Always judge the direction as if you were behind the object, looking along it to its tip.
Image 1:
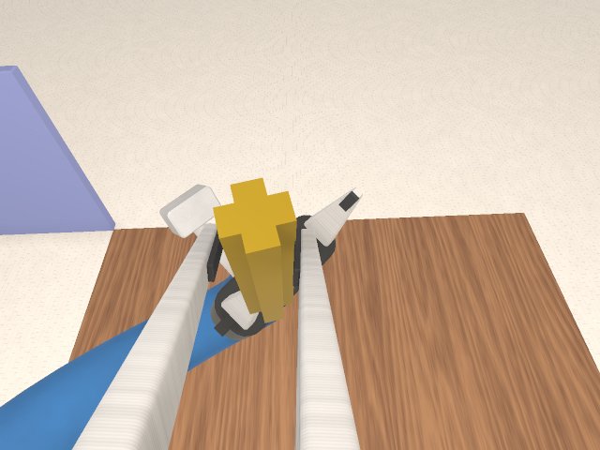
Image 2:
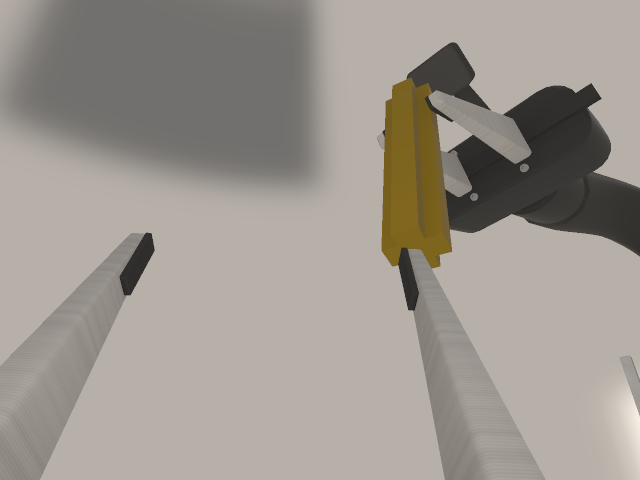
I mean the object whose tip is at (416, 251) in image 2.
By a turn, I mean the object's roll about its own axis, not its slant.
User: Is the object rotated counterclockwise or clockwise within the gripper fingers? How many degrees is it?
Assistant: 17° counterclockwise
